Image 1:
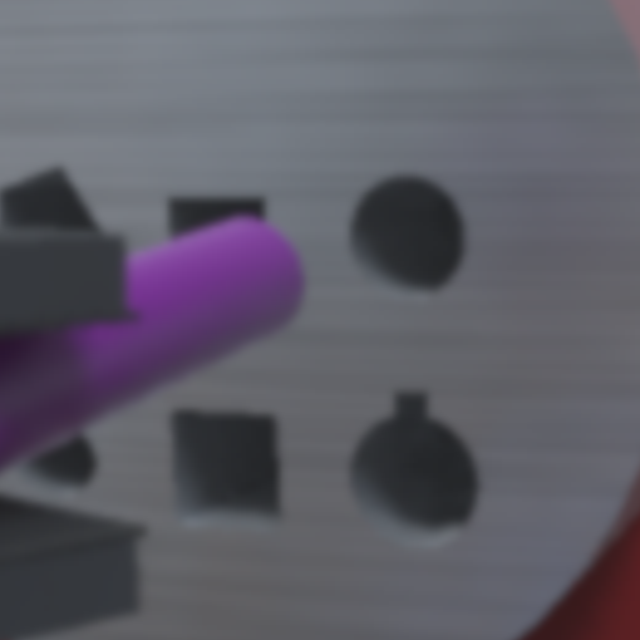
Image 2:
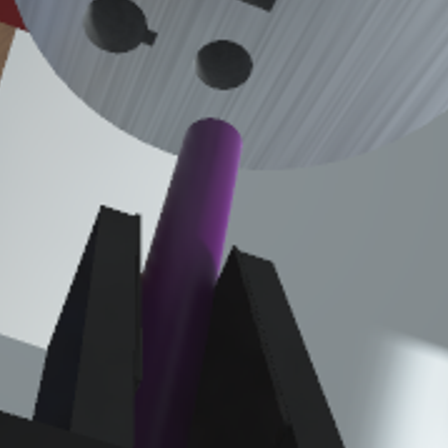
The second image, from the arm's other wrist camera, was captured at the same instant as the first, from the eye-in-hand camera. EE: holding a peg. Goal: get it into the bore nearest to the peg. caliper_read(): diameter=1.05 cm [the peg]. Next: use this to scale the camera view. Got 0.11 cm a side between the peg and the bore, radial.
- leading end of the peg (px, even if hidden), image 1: (253, 277)
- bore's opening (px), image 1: (407, 236)
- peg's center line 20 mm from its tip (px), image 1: (144, 324)
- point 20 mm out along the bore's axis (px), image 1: (336, 252)
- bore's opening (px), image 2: (223, 65)
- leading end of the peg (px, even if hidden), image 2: (213, 140)
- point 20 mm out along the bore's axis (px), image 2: (217, 119)
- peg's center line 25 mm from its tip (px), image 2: (190, 232)
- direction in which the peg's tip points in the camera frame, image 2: [0.22, -0.55, 0.80]
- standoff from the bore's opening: 31.4 mm
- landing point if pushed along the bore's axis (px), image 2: (223, 51)
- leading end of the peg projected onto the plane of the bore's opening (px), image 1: (377, 249)

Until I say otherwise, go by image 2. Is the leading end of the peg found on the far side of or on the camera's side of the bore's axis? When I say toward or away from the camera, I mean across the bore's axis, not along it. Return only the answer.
camera's side

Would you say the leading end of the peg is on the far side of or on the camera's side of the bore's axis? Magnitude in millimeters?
3.5 mm to the camera's side

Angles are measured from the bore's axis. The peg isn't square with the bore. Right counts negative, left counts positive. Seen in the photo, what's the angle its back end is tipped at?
4.3°

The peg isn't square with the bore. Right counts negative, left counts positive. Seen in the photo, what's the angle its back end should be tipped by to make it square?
-4.3°

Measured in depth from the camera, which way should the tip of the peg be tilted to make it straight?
Toward the camera

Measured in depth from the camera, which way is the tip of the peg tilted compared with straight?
Away from the camera

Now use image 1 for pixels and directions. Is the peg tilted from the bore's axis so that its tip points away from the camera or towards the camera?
towards

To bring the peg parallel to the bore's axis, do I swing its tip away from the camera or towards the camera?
away
